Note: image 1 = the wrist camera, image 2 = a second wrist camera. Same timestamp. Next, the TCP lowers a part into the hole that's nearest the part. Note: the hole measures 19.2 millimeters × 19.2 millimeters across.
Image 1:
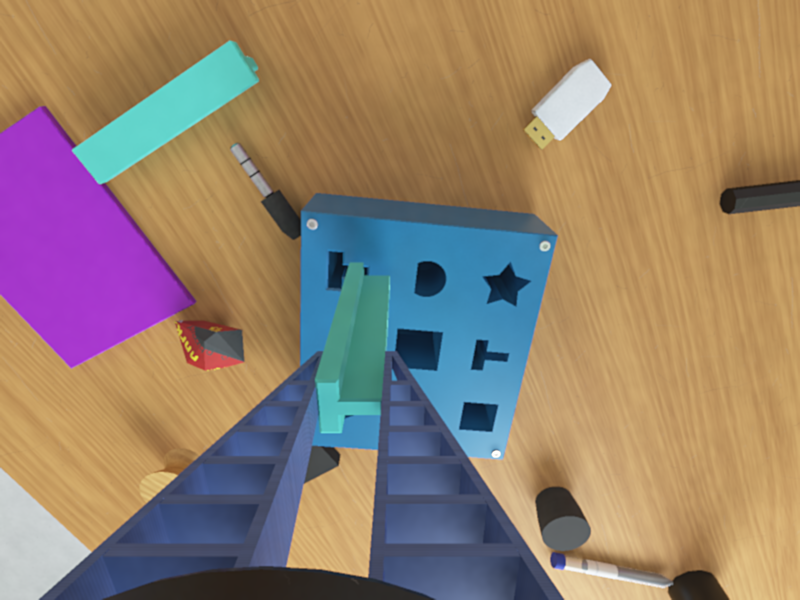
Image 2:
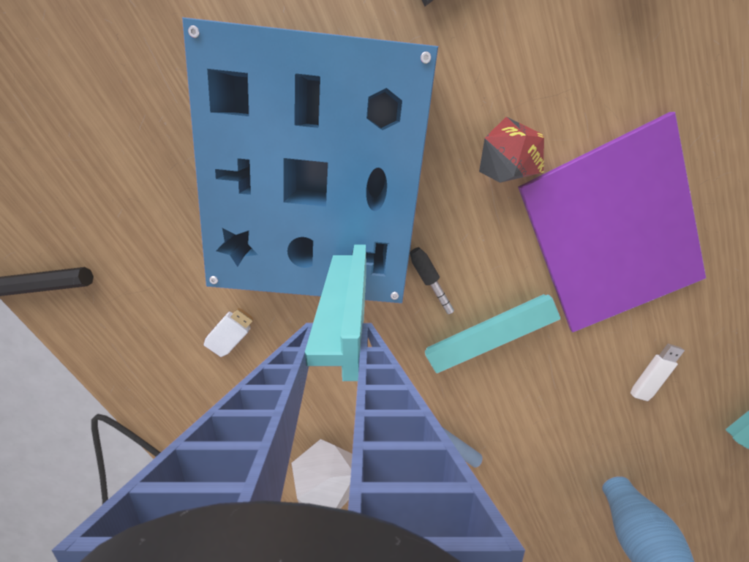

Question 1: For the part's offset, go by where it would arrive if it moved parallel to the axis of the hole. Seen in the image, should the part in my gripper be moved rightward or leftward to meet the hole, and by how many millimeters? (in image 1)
Leftward, 11.6 mm
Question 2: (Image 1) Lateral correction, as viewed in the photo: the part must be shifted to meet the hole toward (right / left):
Left
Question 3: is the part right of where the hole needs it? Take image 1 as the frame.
yes
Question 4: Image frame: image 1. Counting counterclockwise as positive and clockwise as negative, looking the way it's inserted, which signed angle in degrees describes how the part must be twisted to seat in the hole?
-6°
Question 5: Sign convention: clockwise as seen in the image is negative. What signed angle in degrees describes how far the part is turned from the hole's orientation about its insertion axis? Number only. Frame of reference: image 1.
6
